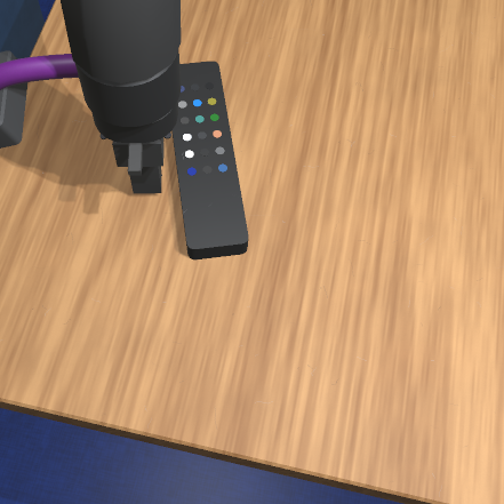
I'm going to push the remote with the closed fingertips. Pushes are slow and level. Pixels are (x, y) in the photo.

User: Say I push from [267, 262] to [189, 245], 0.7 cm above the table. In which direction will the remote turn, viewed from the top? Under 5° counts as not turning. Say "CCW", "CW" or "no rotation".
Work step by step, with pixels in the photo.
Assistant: In the photo, it goes mostly left.
The center of mass is at [204, 154].
The push's line passes below the center of mass.
Pushing left, below the center of mass, turns it clockwise.
Answer: CW
